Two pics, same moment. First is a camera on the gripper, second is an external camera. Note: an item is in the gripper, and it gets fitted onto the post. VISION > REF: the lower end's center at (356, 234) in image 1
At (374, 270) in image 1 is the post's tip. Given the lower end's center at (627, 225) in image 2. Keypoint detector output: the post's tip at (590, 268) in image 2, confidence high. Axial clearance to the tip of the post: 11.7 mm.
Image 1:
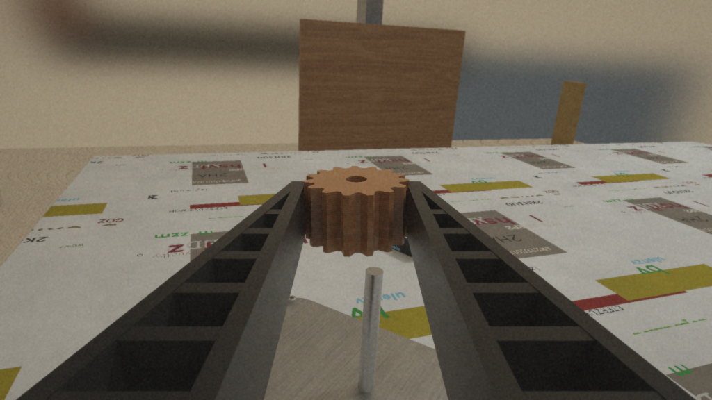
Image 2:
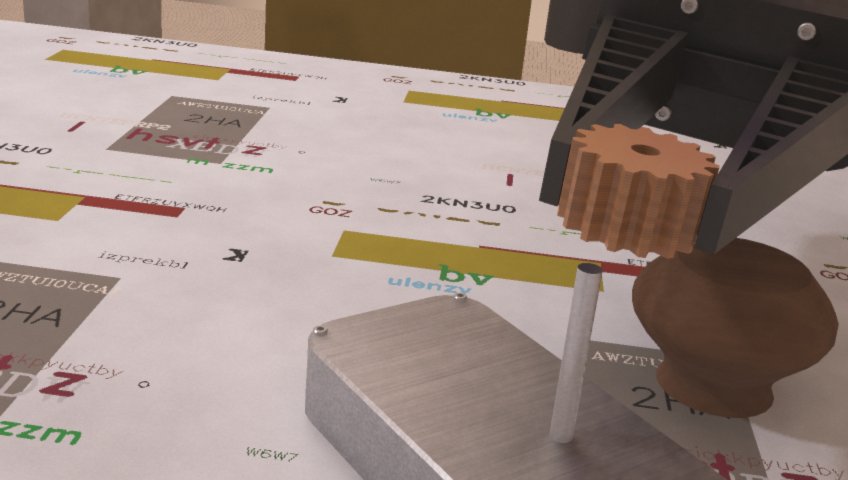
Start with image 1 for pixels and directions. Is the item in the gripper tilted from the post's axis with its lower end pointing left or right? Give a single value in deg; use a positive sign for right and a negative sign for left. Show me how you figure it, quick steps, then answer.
Lower end at (356, 234)
10 mm back along its center line: (356, 202)
If it were straight, that would be at (358, 202)
The difference has a component of 1.8 px left
At about 3.51 px/mm, that's 1.8 / 3.51 = 0.5 mm
Its top leans asin(0.5 / 10) = 3° that way, so its lower end points right
So: 3
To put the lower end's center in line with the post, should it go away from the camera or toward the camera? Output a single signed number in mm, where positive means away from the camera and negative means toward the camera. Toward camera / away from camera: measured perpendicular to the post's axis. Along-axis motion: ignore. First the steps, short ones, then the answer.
Image 1: lower end at (356, 234), post at (374, 270)
Image 2: lower end at (627, 225), post at (590, 268)
Let g be the gap along the axis, d the offset away from image 1's camera, and s the offset to the right in image 1
s ≈ -6.1 mm
In image 1 it looks 10.1 mm out along the axis: 0.88 g + 0.47 d + 0.01 s = 10.1
In image 2 it looks 10.1 mm out along the axis: 0.91 g - 0.4 d + 0.11 s = 10.1
Solving: g = 11.7 mm, d = -0.3 mm
So: 0.3
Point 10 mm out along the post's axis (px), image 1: (376, 240)
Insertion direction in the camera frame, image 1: [-0.05, 0.94, 0.33]
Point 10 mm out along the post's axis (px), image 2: (597, 225)
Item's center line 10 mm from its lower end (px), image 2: (638, 181)
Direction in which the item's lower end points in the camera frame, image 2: [-0.13, 0.89, 0.43]
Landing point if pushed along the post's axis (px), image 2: (617, 275)
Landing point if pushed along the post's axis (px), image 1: (354, 270)
